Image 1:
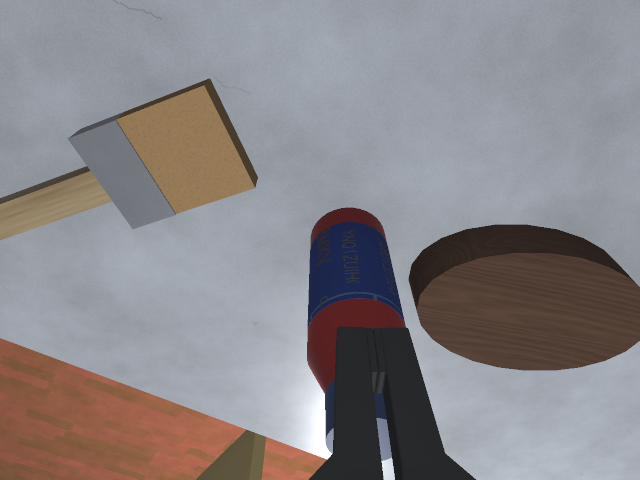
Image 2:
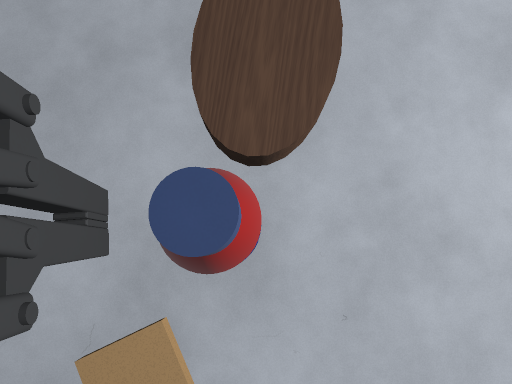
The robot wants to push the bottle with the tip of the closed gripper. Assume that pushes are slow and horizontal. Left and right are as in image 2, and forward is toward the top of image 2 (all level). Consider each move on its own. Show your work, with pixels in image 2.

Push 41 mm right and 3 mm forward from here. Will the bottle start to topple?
Center of mass: (216, 224)
Path: (93, 223) to (214, 214)
The push is 109 mm up, and the edge of the base is 21 mm past the center of mass.
Tipping takes table friction over about 0.2, and most tables have more.
Answer: Yes.

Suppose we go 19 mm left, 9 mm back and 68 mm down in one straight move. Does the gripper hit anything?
Path of the gripper's tip: (93, 223) to (109, 250)
Height above the table: 109 mm to 42 mm
Nothing is in the way.
Answer: No
